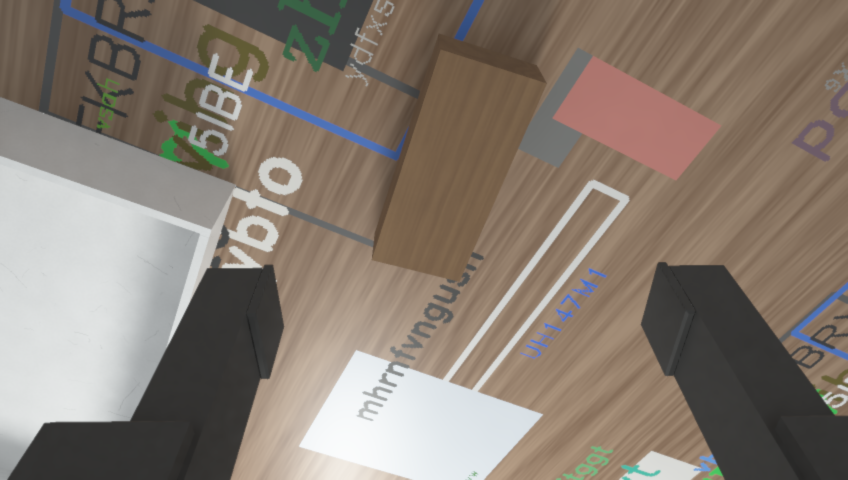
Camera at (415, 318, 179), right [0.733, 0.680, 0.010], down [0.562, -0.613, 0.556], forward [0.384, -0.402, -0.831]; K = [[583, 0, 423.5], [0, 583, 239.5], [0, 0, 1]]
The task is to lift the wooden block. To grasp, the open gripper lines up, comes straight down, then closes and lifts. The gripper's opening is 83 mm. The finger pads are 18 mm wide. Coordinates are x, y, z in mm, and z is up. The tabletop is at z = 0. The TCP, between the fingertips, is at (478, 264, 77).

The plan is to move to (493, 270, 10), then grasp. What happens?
It's held firmly, and lifts cleanly.

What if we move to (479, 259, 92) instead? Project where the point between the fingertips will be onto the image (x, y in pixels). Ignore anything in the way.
(452, 353)

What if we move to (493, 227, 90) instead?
(402, 448)

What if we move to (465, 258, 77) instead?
(403, 279)

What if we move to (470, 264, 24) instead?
(431, 164)

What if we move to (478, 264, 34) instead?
(454, 199)

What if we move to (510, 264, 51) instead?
(537, 295)

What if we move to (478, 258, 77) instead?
(446, 309)

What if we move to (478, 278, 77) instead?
(510, 257)
